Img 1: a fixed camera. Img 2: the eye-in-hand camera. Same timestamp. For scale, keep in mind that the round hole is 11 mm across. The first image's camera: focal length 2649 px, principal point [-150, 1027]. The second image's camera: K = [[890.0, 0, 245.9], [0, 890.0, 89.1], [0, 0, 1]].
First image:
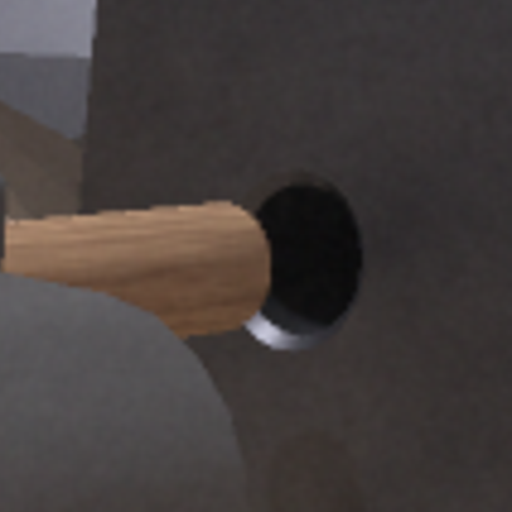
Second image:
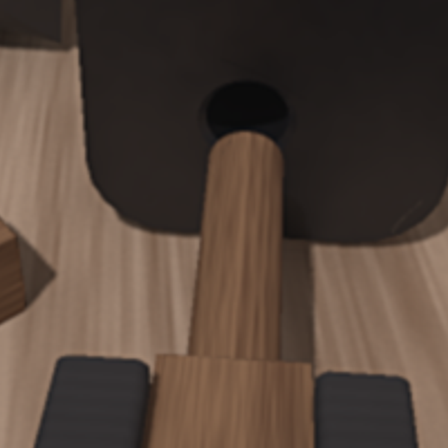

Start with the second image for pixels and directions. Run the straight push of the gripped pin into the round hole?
Yes. It's lined up and straight, so guide it straight in.
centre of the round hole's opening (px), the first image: [292, 261]
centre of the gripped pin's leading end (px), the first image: [221, 267]
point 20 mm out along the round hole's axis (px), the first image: [113, 282]
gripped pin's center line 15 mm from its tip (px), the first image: [81, 283]
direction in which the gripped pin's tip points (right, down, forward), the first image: [0.73, -0.26, 0.64]
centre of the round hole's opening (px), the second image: [247, 121]
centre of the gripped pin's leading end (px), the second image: [246, 161]
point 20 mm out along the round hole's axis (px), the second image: [240, 228]
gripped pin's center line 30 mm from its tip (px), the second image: [233, 364]
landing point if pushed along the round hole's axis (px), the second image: [248, 120]
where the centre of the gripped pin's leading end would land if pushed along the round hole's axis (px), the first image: [294, 259]
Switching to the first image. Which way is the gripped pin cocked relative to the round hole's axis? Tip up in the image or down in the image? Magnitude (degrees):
0 deg
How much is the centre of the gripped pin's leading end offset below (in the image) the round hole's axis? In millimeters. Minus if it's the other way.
0
